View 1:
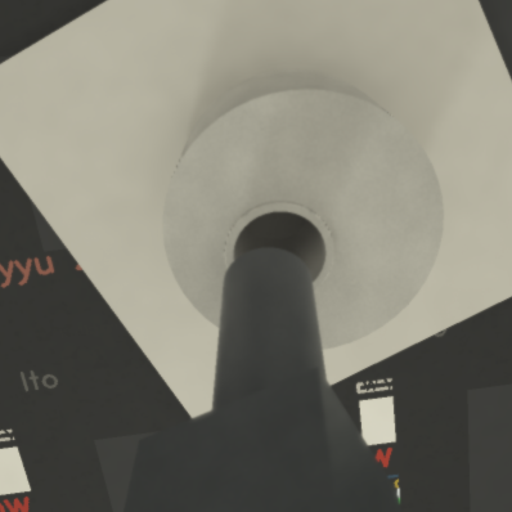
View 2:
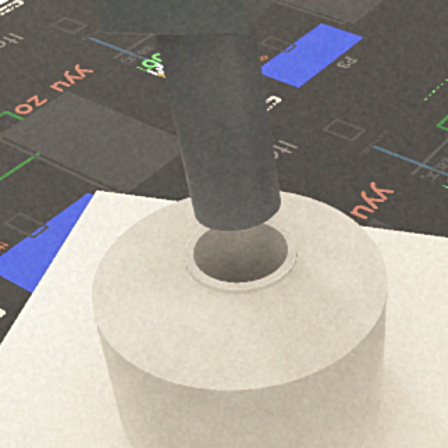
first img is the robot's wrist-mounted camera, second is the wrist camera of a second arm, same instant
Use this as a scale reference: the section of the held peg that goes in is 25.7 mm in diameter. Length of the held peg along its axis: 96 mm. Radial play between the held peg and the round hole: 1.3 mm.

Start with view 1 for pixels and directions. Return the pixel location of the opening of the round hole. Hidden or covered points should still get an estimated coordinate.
(279, 254)

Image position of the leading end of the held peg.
(267, 285)

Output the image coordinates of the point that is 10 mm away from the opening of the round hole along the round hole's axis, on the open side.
(281, 269)

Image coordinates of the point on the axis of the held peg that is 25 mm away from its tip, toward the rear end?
(269, 344)

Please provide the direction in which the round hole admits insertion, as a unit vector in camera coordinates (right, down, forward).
[-0.05, -0.31, 0.95]

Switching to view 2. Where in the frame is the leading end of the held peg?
(237, 206)

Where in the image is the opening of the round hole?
(240, 250)

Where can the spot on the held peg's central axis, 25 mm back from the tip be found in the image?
(223, 129)

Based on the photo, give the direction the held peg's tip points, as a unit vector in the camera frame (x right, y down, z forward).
[0.10, 0.76, 0.65]

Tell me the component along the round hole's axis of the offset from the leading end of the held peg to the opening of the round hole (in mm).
12.0

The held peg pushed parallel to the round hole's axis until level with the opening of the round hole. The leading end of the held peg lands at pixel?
(240, 238)

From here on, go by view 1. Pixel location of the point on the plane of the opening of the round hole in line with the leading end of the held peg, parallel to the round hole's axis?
(266, 267)

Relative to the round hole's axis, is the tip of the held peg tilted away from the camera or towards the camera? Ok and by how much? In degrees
8° towards

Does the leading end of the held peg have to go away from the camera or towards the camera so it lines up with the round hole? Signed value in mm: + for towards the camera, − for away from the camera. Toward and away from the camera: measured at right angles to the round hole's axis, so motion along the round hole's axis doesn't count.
3.8

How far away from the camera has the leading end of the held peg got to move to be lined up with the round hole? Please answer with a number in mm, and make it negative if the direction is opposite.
-3.8

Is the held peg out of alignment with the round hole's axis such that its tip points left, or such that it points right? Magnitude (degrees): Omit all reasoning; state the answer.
2° right

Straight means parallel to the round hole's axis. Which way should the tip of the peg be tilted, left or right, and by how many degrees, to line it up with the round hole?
Left, 2 degrees

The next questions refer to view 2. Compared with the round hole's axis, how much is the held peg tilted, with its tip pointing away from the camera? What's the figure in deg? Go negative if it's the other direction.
-6

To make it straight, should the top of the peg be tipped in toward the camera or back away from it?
It should be tipped 6 degrees in toward the camera.
